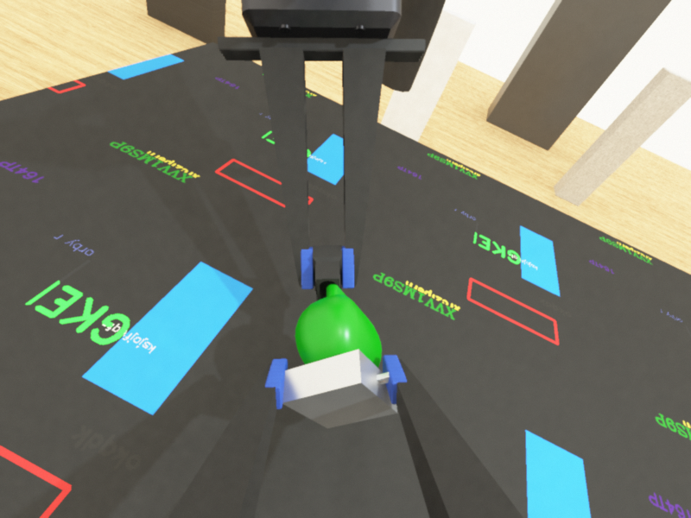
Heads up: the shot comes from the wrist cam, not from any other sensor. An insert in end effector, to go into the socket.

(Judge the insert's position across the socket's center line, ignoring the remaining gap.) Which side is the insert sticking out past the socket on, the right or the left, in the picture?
right
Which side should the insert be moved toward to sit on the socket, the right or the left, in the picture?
left
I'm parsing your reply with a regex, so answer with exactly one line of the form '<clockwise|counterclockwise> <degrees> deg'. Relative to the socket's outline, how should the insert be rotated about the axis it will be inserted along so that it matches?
clockwise 29 deg
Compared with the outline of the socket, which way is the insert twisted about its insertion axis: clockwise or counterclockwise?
It's twisted counterclockwise.
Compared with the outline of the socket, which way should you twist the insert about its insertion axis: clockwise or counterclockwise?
Twist it clockwise.
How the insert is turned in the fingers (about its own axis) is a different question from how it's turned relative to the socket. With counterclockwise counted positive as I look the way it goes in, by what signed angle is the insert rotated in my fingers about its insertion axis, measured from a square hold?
29°
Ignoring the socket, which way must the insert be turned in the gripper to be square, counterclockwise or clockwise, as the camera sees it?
It must be turned clockwise in the gripper.
